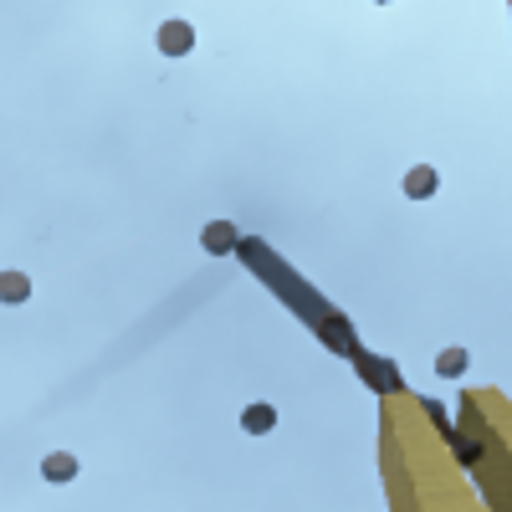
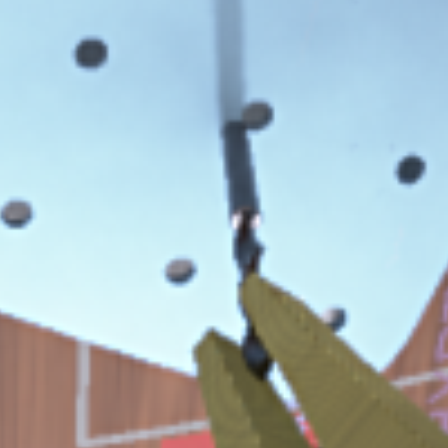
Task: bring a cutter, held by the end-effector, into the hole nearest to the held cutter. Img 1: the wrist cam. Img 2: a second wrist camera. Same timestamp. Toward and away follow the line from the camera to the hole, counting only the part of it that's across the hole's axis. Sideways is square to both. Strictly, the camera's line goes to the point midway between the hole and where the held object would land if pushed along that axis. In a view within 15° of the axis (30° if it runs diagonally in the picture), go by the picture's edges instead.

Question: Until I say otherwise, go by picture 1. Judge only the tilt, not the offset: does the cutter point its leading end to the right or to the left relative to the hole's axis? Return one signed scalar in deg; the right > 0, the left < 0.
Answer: -8
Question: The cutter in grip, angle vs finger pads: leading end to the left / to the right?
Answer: left
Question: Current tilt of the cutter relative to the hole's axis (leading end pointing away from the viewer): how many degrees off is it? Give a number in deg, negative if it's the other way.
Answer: -6
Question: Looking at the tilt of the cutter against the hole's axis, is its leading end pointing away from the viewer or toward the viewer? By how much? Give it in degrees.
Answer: 6 deg toward
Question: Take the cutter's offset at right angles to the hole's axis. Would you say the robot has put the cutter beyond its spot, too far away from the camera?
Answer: Yes
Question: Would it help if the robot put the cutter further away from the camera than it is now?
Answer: No
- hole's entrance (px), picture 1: (219, 237)
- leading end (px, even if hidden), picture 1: (249, 248)
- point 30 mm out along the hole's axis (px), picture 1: (268, 330)
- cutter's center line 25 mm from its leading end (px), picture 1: (333, 327)
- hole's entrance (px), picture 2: (257, 115)
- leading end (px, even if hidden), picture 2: (234, 132)
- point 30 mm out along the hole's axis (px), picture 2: (310, 193)
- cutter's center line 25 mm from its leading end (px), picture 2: (246, 221)
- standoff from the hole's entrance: 0.4 mm
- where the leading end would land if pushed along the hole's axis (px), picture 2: (233, 131)
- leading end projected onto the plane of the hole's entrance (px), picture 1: (249, 247)
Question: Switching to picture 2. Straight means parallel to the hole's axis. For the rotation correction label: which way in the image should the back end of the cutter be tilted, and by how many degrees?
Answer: Right, 7°
